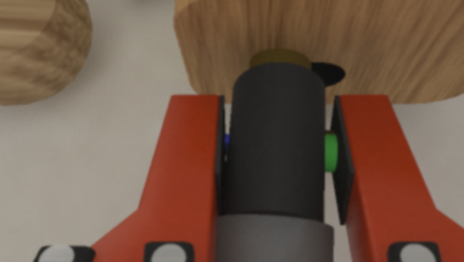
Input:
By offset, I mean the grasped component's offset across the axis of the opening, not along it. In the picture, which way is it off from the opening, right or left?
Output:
left

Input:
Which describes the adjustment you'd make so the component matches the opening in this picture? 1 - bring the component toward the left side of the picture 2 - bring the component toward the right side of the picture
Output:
2

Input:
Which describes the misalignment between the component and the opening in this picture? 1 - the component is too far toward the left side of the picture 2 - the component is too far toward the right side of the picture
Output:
1

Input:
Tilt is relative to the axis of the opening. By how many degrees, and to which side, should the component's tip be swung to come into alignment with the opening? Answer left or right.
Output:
4 degrees, left

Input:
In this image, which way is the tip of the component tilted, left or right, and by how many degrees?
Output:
Right, 4 degrees

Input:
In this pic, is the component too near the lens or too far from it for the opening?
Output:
Too near
